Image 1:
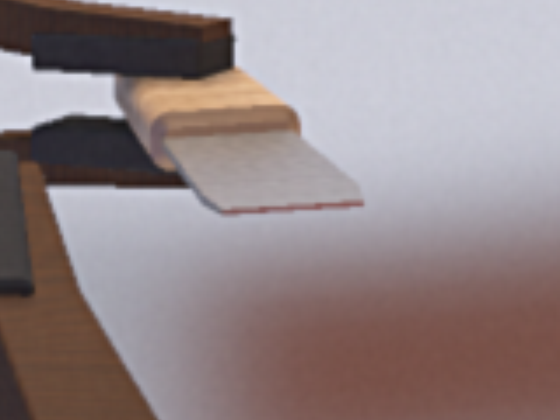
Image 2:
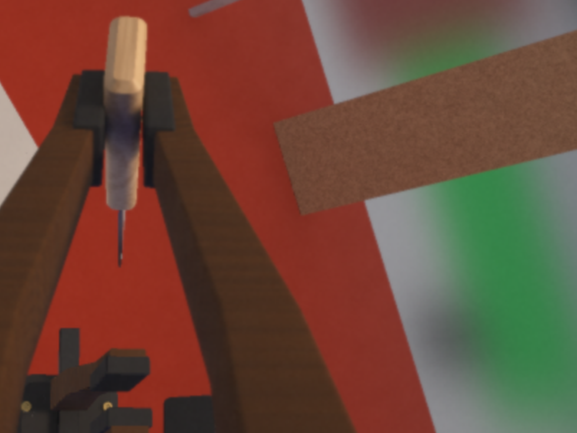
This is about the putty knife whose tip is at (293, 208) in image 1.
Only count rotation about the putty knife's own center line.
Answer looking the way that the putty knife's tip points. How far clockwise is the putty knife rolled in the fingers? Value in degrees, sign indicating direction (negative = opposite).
3

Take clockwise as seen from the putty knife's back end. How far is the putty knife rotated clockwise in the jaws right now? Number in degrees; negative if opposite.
3
